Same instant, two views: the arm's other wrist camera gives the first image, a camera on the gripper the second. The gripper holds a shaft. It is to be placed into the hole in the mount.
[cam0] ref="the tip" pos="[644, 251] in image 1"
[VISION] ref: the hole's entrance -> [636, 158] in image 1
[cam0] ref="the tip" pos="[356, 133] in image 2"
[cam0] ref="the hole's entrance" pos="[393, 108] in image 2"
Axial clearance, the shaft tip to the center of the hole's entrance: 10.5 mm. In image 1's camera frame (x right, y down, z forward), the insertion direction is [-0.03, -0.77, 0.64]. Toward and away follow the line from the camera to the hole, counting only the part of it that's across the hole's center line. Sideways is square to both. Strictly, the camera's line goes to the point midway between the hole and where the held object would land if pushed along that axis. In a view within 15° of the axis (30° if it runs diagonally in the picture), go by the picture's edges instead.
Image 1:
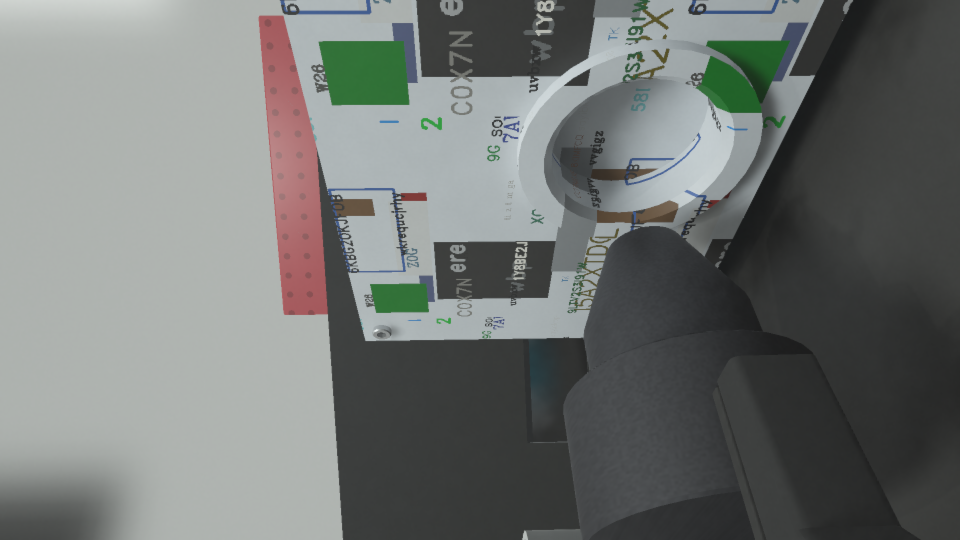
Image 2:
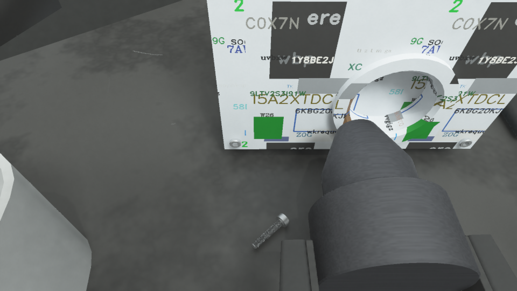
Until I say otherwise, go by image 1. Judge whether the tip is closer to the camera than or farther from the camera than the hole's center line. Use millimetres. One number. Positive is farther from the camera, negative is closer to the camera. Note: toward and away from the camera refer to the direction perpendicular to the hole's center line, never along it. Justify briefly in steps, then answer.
Image 1: tip at [644, 251], hole at [636, 158]
Image 2: tip at [356, 133], hole at [393, 108]
Let g be the gap along the axis, d the offset away from image 1's camera, and s the offset to the right in image 1
s ≈ -3.7 mm
In image 1 it looks 19.3 mm out along the axis: 0.68 g + 0.74 d + 0.02 s = 19.3
In image 2 it looks -15.8 mm across the axis (right is positive): -0.99 d - 0.16 s = -15.8
Solving: g = 10.5 mm, d = 16.6 mm
So: 16.6

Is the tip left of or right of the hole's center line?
left

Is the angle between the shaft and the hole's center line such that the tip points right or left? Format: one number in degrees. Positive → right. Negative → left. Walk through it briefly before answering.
Tip at [644, 251]
50 mm back along its center line: [712, 488]
If it were straight, that would be at [707, 487]
The difference has a component of 4.8 px right
At about 6.53 px/mm, that's 4.8 / 6.53 = 0.7 mm
Its tail end leans asin(0.7 / 50) = 1° that way, so its tip points left
So: -1

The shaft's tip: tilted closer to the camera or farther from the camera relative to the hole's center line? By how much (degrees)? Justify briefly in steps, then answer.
Tip at [644, 251]
50 mm back along its center line: [712, 488]
If it were straight, that would be at [707, 487]
The difference has a component of 2.0 px farther from the camera
At about 2.07 px/mm, that's 2.0 / 2.07 = 1.0 mm
Its tail end leans asin(1.0 / 50) = 1° that way, so its tip points closer to the camera
So: closer, 1 degree
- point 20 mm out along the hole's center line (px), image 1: [658, 230]
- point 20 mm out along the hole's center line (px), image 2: [408, 146]
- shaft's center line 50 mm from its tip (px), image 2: [387, 262]
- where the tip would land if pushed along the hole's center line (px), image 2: [350, 113]
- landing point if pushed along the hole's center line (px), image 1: [634, 216]
